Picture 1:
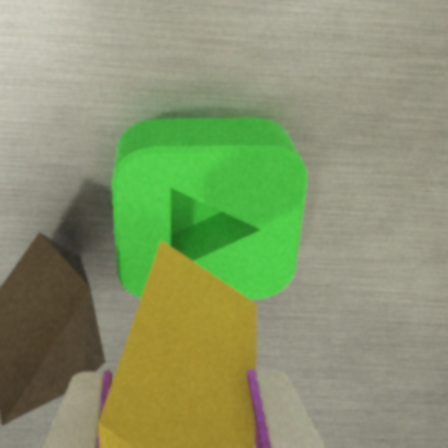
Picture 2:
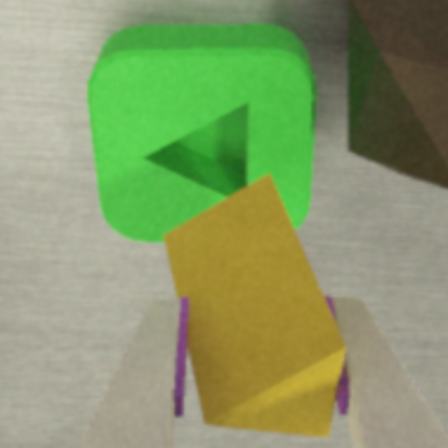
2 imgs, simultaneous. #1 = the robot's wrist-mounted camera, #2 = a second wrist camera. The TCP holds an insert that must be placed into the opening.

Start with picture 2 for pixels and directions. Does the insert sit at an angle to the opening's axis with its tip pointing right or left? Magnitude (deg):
Left, 13 degrees
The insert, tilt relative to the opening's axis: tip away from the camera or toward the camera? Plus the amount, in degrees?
Toward, 7 degrees
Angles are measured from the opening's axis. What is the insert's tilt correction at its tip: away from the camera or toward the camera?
The tip needs 7° away from the camera.
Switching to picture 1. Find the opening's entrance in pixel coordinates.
x=200, y=230
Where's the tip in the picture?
x=192, y=290
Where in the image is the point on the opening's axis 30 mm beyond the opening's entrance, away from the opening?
x=213, y=320
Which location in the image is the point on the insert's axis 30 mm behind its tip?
x=168, y=405
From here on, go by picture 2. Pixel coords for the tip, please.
x=231, y=221
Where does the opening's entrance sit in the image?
x=213, y=157
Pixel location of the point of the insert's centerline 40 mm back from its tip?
x=284, y=375
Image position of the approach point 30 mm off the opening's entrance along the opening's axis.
x=211, y=230
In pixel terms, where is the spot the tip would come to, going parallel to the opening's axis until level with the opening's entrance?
x=230, y=165
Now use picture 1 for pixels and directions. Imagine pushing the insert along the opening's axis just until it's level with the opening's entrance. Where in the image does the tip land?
x=185, y=224
